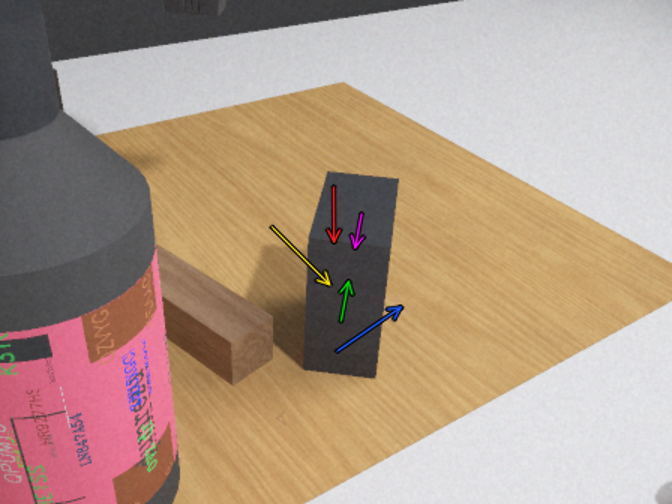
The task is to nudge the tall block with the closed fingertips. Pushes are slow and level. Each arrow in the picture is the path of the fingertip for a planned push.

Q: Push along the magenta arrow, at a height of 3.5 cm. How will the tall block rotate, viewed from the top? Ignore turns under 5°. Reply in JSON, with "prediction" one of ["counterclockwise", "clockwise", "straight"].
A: {"prediction": "straight"}
